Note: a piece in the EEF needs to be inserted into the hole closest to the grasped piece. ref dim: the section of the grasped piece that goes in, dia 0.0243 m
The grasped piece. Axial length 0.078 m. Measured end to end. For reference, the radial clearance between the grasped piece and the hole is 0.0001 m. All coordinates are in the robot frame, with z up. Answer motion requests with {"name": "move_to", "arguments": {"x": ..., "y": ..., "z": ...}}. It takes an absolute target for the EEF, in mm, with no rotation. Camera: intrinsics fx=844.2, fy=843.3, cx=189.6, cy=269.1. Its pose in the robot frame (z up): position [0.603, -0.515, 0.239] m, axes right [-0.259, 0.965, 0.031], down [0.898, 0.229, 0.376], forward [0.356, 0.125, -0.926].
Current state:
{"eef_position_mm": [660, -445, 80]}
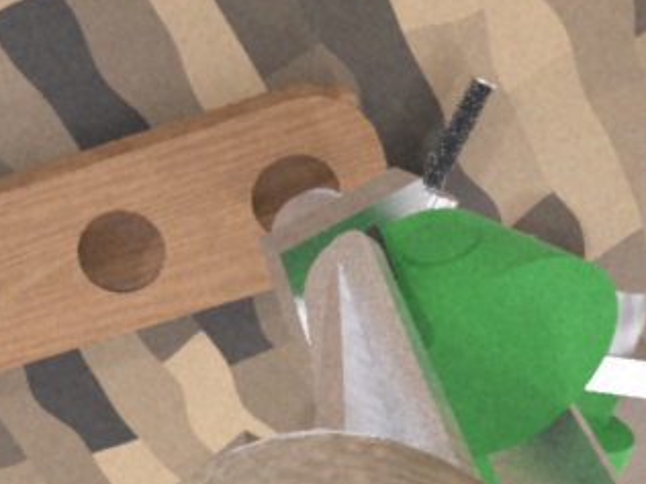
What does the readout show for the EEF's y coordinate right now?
-445 mm

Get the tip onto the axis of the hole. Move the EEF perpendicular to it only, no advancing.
{"name": "move_to", "arguments": {"x": 656, "y": -446, "z": 80}}
